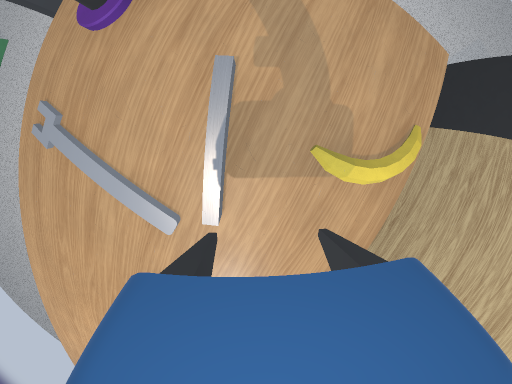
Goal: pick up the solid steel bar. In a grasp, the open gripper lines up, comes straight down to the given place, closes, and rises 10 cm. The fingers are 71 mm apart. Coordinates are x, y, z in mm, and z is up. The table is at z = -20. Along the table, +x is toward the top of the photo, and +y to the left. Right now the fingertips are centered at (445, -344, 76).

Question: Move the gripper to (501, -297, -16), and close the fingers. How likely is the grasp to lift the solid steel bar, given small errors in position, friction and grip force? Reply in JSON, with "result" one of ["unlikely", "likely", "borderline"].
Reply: {"result": "likely"}
